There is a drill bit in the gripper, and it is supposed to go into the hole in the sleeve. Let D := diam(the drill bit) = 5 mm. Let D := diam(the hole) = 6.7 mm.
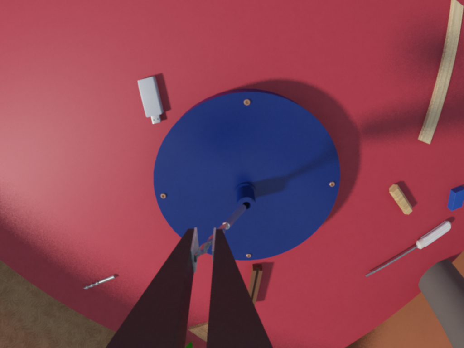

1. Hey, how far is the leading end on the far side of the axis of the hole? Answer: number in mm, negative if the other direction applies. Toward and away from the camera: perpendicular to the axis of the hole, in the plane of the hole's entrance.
-3.2
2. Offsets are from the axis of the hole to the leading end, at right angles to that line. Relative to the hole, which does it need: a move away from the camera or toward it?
away
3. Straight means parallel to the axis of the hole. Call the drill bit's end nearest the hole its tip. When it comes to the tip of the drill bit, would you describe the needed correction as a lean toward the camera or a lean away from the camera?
Toward
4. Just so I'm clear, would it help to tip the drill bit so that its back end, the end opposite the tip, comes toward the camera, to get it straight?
No
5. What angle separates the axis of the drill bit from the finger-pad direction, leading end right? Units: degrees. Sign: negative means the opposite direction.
22
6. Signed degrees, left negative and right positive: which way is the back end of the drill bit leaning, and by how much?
-21°
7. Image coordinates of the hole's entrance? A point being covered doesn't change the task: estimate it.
[246, 205]
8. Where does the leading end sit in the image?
[243, 207]
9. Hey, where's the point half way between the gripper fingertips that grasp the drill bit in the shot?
[206, 239]
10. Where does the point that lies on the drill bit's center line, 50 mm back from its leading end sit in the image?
[213, 238]
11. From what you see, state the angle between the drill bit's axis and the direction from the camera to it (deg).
30°
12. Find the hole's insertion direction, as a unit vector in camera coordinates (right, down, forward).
[0.00, -0.42, 0.91]
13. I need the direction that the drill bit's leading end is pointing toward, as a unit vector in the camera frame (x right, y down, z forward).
[0.38, -0.25, 0.89]
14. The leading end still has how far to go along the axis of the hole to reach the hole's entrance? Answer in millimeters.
7.3 mm
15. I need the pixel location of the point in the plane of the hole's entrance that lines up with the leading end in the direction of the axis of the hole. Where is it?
[242, 202]
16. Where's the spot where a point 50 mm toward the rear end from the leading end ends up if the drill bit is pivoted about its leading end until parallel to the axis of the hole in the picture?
[246, 253]
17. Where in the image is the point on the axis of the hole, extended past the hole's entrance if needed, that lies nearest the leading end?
[246, 210]
